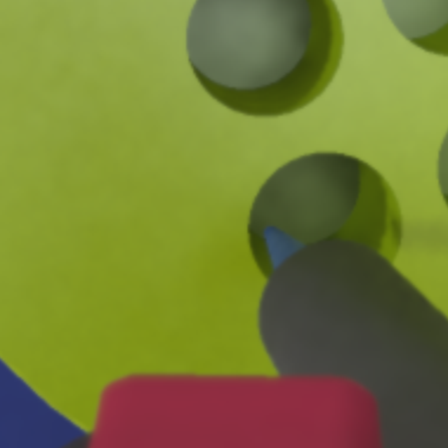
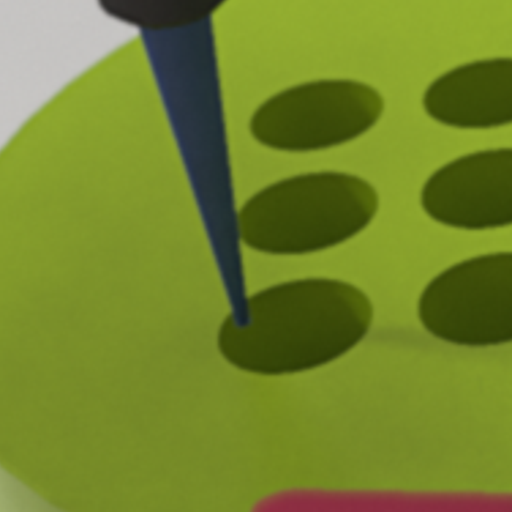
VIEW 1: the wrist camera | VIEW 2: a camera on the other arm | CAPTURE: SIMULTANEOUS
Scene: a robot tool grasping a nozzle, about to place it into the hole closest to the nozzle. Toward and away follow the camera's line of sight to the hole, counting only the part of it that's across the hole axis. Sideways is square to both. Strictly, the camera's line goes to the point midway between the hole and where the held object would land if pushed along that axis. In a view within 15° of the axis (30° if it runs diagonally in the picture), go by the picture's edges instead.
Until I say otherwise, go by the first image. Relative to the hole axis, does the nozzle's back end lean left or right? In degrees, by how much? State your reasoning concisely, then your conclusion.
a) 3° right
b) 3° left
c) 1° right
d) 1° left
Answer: Tip at [271, 232]
50 mm back along its center line: [394, 392]
If it were straight, that would be at [336, 377]
The difference has a component of 58.0 px right
At about 19.16 px/mm, that's 58.0 / 19.16 = 3.0 mm
Its back end leans asin(3.0 / 50) = 3° that way, so its tip points left
Final answer: a
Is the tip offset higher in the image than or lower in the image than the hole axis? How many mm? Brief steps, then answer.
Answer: Tip at [271, 232], hole at [325, 228]
Gap along the axis ≈ 0.2 mm
Pushed straight in, it lands at [271, 232]
Its miss has a component of 2.3 px down in the image
Scale that way ≈ 12.65 px/mm
Offset = 2.3 / 12.65 = 0.2 mm
Final answer: 0.2 mm lower
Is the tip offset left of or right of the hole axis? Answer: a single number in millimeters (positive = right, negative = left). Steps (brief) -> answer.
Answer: Tip at [271, 232], hole at [325, 228]
Gap along the axis ≈ 0.2 mm
Pushed straight in, it lands at [271, 232]
Its miss has a component of 54.7 px left
Scale that way ≈ 12.85 px/mm
Offset = 54.7 / 12.85 = 4.3 mm
Final answer: -4.3
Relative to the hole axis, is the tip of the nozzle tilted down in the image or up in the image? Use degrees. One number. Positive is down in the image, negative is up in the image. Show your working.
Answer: Tip at [271, 232]
50 mm back along its center line: [394, 392]
If it were straight, that would be at [336, 377]
The difference has a component of 18.5 px down in the image
At about 18.84 px/mm, that's 18.5 / 18.84 = 1.0 mm
Its back end leans asin(1.0 / 50) = 1° that way, so its tip points up in the image
Final answer: -1
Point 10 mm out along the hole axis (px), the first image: [338, 248]
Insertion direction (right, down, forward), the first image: [-0.21, -0.09, 0.97]
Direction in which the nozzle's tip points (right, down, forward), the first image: [-0.27, -0.11, 0.96]
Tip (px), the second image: [243, 322]
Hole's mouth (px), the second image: [295, 324]
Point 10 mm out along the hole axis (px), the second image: [268, 221]
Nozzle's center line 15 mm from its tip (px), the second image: [208, 167]
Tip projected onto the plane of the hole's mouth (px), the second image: [243, 324]
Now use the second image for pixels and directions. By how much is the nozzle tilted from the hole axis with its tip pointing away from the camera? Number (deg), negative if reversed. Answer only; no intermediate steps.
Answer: +3
